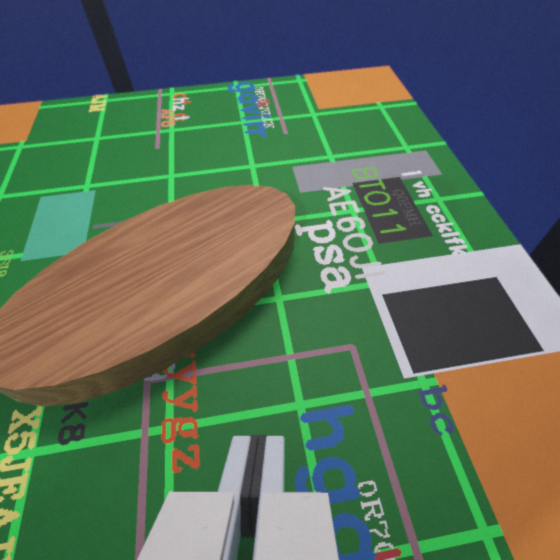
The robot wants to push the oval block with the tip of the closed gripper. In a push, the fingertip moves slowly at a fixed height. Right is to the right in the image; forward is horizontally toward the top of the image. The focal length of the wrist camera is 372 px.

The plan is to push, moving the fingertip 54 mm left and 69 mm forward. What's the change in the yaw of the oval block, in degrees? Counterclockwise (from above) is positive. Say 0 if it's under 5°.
-21

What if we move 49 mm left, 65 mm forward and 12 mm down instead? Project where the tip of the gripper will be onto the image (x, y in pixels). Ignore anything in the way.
[161, 308]

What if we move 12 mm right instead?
[294, 450]
